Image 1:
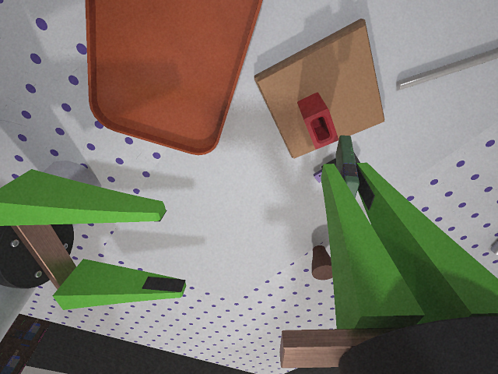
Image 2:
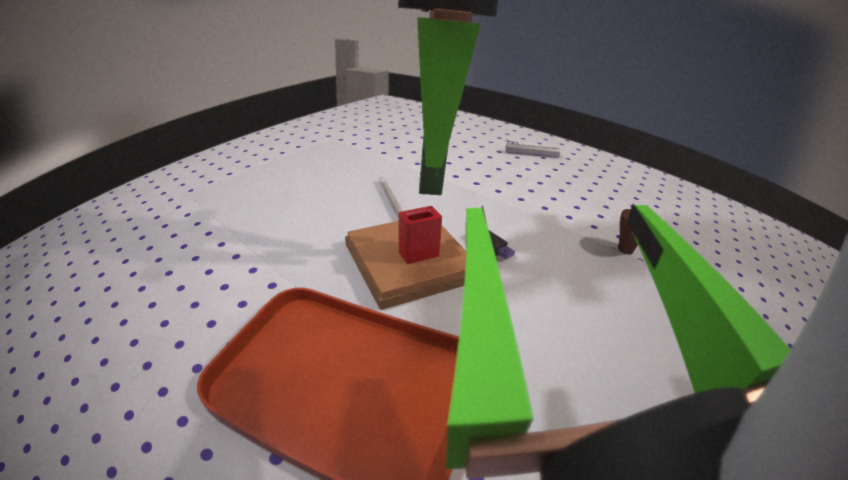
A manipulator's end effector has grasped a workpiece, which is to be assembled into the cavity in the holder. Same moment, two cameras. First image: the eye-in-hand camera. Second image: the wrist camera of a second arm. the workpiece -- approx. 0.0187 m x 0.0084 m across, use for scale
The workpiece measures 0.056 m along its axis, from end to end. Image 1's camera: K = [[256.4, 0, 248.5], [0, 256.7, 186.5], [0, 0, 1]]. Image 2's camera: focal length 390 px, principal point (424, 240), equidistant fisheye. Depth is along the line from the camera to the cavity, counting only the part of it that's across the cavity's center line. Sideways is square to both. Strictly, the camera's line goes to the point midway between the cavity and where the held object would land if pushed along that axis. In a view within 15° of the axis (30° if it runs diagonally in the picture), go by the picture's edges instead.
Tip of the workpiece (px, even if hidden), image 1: (343, 145)
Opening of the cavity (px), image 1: (321, 130)
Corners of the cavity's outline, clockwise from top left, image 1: (311, 122), (323, 116), (331, 137), (319, 142)
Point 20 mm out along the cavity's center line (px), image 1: (327, 142)
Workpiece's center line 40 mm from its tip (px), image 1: (347, 177)
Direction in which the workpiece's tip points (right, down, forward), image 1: [0.21, -0.64, 0.74]
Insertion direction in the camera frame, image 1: [0.01, -0.62, 0.79]
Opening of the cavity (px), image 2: (420, 214)
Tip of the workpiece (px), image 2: (430, 191)
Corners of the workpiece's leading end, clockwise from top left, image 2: (419, 188), (441, 189), (441, 195), (419, 194)
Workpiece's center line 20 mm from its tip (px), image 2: (432, 171)
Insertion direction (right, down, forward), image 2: [-0.04, 0.83, 0.56]
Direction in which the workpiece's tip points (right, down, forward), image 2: [-0.08, 0.70, 0.71]
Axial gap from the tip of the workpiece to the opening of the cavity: 13 mm
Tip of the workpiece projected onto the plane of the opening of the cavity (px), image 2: (429, 205)
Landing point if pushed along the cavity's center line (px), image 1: (338, 138)

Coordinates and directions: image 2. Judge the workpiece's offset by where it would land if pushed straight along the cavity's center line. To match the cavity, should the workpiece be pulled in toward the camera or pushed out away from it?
Pulled in

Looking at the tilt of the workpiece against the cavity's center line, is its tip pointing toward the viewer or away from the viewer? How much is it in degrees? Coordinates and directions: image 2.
Away, 11 degrees

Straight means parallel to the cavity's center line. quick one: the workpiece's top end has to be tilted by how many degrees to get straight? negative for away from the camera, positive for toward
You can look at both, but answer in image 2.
-11°

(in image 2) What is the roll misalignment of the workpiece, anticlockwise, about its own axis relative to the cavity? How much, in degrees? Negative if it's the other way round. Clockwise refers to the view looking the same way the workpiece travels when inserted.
-25

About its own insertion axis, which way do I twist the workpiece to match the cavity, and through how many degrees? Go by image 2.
Counterclockwise, through 25 degrees.

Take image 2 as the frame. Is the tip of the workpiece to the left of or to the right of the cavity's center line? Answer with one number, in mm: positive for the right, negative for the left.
7

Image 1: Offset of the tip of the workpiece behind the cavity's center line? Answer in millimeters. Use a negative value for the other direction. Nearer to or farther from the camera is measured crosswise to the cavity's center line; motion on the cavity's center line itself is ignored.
14

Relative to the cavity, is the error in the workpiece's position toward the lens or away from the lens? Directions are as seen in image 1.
Away from the lens
